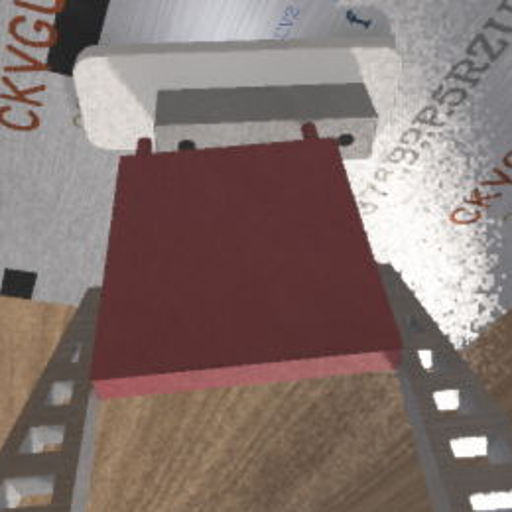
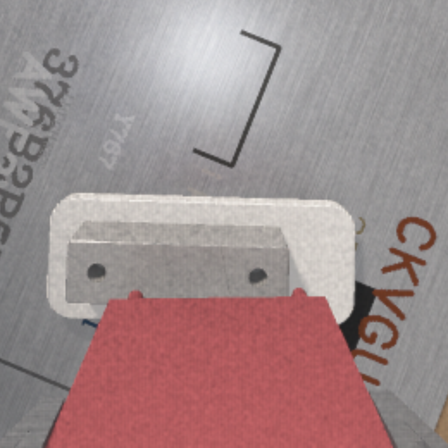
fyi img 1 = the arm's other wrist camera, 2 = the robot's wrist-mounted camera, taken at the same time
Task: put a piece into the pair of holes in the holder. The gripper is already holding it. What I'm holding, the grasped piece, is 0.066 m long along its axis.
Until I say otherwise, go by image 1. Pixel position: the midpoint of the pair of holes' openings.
(266, 143)

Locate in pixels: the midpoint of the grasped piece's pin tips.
(226, 133)

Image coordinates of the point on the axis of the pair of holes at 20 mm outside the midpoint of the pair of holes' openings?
(274, 196)

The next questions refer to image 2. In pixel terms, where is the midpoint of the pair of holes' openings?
(177, 275)

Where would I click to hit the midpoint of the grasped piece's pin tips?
(217, 295)

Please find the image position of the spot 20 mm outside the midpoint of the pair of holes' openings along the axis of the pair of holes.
(171, 314)

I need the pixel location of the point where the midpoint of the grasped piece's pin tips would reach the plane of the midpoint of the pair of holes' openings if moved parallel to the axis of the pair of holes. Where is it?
(217, 294)

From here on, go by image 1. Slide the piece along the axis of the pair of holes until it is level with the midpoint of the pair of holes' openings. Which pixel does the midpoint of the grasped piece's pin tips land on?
(226, 132)

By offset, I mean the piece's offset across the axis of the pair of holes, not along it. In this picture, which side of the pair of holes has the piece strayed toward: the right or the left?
It has strayed toward the left.

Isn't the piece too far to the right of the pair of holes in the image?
No

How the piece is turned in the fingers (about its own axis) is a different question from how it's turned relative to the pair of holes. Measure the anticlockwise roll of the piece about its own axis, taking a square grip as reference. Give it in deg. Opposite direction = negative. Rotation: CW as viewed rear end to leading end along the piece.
0

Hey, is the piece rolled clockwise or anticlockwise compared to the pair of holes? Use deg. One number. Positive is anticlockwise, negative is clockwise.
+3

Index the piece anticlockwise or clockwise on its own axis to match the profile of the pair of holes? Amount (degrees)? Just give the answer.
Clockwise, 3 deg

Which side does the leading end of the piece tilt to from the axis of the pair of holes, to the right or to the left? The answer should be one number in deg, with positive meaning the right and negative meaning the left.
-1

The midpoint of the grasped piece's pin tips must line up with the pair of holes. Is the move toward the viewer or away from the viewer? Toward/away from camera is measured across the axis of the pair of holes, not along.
Away

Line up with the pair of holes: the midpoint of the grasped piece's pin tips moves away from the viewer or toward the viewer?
Away

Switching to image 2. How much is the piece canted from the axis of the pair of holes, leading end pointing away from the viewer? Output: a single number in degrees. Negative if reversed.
0
